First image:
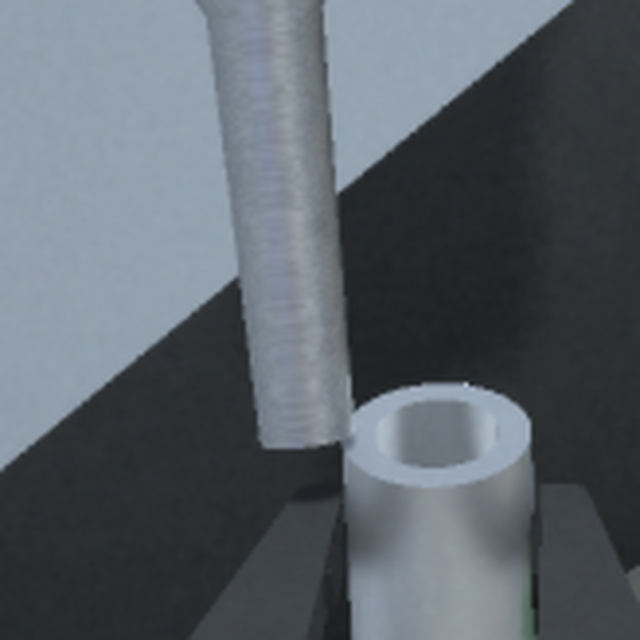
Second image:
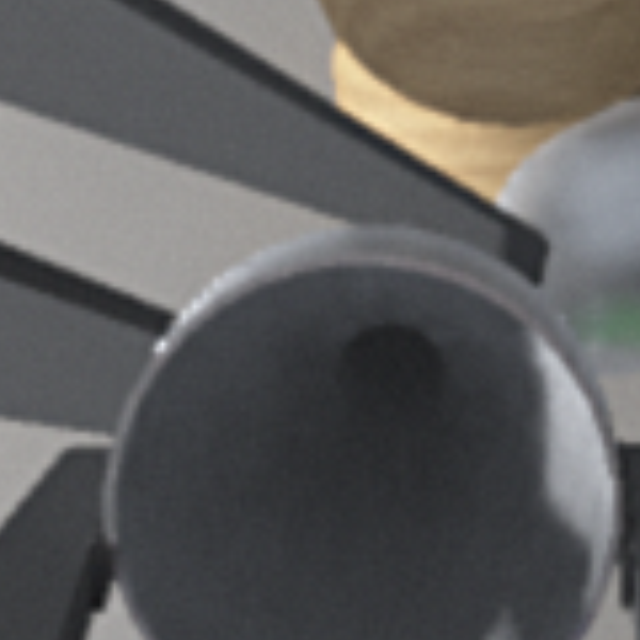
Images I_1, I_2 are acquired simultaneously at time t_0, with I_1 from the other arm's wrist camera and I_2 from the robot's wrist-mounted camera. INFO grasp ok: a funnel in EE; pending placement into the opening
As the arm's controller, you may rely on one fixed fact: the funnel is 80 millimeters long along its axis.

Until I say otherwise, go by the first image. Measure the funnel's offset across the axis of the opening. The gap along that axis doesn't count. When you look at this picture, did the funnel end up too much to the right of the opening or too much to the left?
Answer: left
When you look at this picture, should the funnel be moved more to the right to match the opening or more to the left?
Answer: right
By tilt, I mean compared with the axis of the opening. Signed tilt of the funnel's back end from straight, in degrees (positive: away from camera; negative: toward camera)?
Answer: +21°
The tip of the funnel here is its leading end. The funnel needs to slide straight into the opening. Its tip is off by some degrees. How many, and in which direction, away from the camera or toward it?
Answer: 21 degrees, toward the camera.
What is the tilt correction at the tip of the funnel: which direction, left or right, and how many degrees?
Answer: Left, 3°
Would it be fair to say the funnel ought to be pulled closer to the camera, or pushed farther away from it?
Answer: pushed
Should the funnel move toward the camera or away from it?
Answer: away
